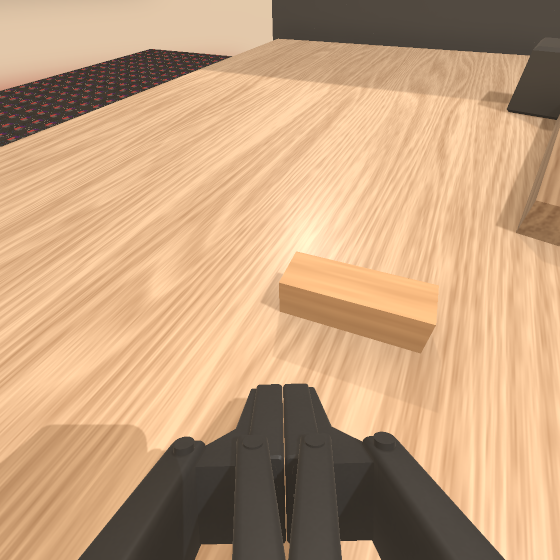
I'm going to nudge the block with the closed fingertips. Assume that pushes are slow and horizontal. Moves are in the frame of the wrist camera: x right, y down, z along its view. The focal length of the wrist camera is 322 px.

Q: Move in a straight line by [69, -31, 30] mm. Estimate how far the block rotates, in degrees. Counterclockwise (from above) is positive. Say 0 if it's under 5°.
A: 23

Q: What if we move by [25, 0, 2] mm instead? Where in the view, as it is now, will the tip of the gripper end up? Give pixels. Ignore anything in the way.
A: [360, 411]

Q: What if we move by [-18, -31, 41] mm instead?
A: [243, 307]

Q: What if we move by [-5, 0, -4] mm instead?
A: [265, 419]

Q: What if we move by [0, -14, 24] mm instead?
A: [282, 355]

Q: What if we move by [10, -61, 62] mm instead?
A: [301, 245]
